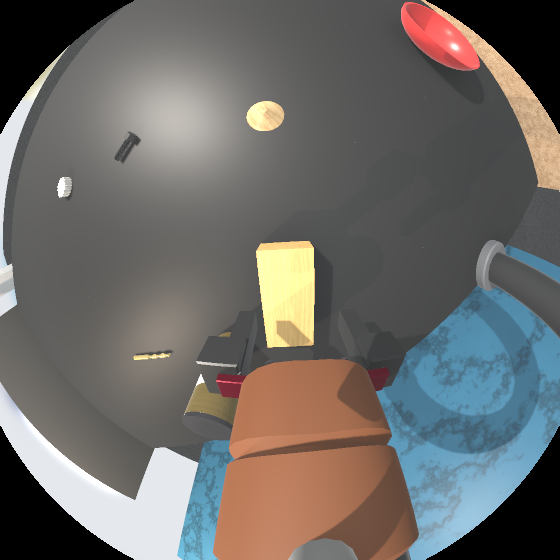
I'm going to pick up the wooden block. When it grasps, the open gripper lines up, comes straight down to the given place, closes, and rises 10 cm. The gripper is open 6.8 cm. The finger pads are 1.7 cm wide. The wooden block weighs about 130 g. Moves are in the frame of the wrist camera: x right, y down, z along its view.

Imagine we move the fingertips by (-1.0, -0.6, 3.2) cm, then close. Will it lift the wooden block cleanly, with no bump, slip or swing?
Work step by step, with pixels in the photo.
Open fingertips: (250, 306) and (319, 306)
Their height above the table: 4.1 cm
Way in: clear.
Between the pads: nothing. They close 0.5 cm short of it.
Answer: No.

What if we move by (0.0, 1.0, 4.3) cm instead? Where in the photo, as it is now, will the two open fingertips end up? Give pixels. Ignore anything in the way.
(261, 320) and (326, 318)

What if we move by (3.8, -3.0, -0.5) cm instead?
(303, 283) and (381, 281)
